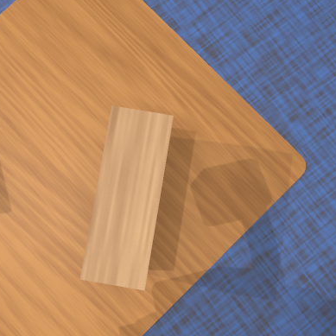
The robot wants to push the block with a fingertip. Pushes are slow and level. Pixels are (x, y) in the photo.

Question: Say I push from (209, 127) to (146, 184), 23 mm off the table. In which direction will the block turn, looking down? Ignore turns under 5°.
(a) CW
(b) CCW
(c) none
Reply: b
